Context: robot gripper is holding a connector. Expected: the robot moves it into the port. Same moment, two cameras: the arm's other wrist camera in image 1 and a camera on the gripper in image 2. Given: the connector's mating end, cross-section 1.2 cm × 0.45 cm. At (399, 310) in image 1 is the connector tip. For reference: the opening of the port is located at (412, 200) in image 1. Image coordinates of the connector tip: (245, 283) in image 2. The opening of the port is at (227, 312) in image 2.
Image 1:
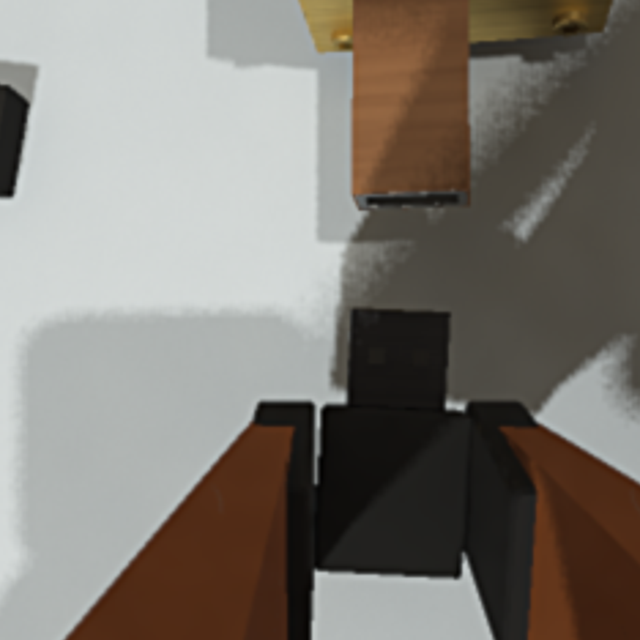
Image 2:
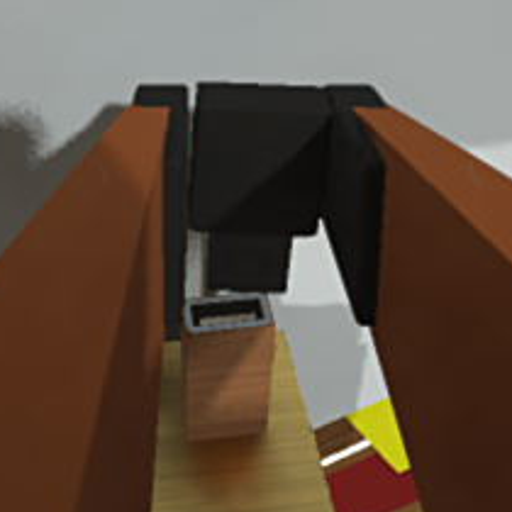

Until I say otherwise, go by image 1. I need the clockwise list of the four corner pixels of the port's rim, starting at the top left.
(364, 197), (458, 193), (458, 203), (368, 207)
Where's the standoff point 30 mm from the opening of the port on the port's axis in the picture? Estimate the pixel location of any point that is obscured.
(412, 426)
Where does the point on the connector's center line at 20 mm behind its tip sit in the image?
(391, 472)
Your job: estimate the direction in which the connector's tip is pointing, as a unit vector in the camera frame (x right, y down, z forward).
[0.05, -1.00, -0.04]
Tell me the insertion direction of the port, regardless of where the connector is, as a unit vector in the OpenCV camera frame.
[0.01, -1.00, 0.08]
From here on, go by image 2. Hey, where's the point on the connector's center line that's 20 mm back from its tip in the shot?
(255, 171)
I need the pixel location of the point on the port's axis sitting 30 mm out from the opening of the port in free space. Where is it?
(231, 177)
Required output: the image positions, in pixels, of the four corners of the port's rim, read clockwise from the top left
(189, 304), (259, 297), (265, 319), (193, 327)
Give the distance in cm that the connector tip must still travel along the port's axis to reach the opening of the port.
1.62 cm
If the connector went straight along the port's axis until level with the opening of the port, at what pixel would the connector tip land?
(242, 352)
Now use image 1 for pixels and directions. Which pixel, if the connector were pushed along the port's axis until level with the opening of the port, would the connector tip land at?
(399, 181)
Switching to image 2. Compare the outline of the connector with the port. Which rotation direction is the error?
Clockwise
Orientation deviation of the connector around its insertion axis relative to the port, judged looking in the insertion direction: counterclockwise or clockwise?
clockwise
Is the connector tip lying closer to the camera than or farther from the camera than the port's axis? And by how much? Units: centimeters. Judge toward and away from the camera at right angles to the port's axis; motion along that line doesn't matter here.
0.81 cm closer
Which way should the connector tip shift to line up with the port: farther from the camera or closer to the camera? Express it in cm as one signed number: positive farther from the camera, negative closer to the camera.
0.81
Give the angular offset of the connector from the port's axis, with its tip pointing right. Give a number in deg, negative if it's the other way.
-2
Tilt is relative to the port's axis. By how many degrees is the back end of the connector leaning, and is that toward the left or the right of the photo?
2°, toward the right.
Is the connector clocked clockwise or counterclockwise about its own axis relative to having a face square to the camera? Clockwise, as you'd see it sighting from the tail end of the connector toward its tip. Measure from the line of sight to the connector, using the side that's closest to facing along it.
counterclockwise
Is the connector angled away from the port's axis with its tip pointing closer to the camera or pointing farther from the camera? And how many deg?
7° closer
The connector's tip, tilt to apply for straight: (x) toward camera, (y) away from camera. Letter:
y
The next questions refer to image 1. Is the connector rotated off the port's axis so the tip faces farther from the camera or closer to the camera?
closer
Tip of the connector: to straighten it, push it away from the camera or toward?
Away
